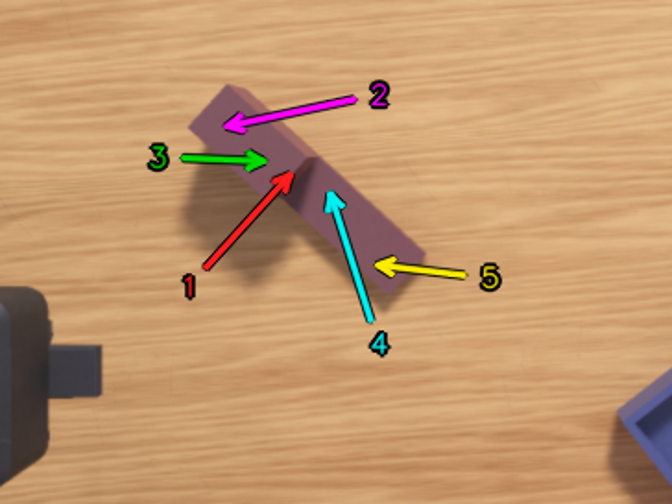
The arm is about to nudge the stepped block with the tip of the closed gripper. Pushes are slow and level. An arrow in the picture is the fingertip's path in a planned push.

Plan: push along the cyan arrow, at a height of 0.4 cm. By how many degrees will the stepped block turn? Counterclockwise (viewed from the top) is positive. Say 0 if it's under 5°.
24
